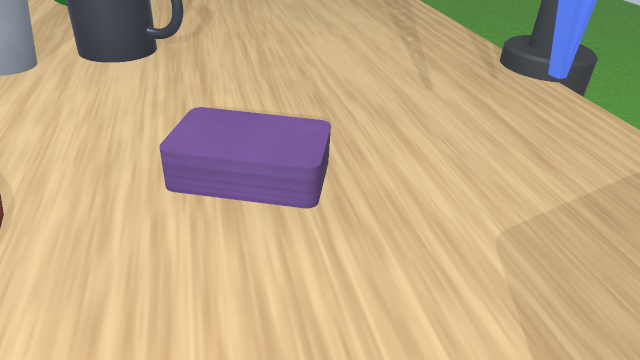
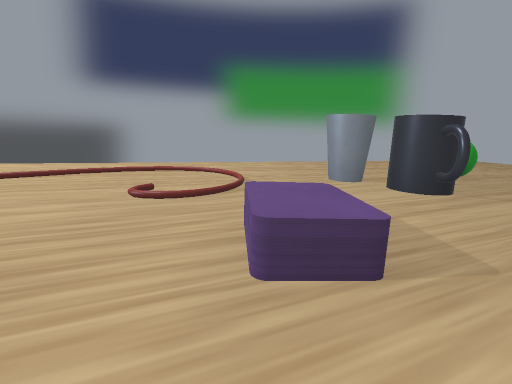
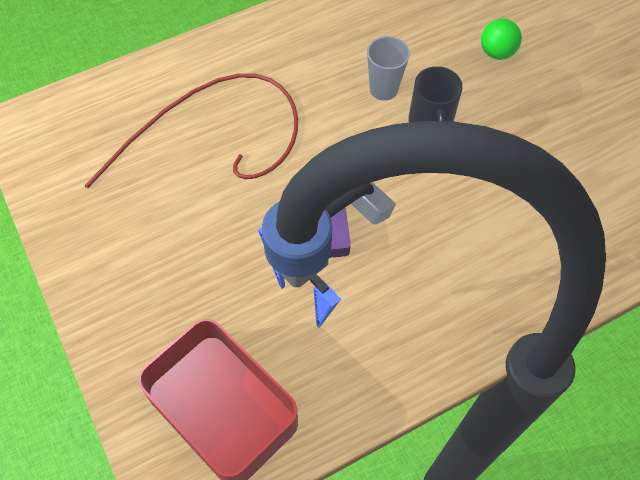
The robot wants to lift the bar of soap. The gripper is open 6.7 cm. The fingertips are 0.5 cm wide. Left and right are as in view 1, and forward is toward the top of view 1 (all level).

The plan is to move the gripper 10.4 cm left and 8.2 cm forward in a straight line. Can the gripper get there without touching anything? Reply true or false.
true
